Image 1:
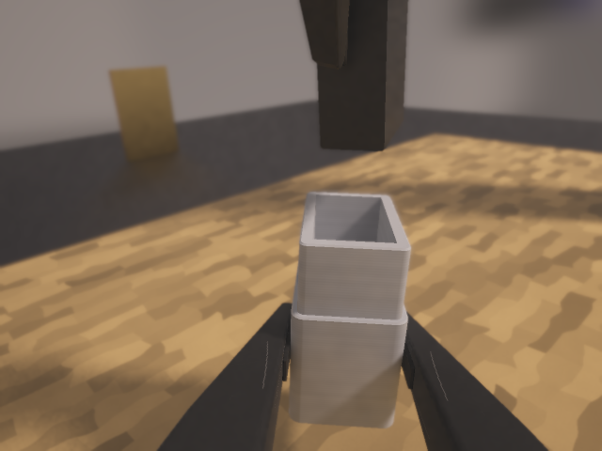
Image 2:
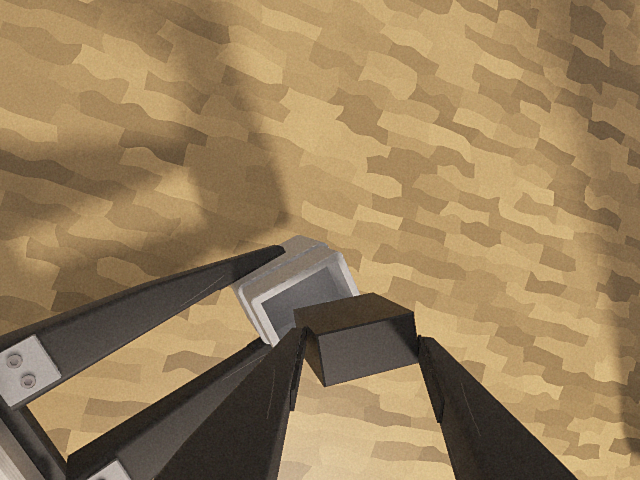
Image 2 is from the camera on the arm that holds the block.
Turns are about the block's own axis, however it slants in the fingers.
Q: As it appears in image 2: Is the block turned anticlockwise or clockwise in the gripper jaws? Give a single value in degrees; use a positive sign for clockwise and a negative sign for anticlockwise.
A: -13
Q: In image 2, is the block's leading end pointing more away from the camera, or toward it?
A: away
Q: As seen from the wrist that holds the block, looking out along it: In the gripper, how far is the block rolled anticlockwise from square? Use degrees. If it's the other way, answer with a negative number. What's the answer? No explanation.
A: 13
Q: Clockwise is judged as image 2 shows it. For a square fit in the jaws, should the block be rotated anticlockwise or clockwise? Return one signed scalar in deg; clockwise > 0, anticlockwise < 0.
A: 13
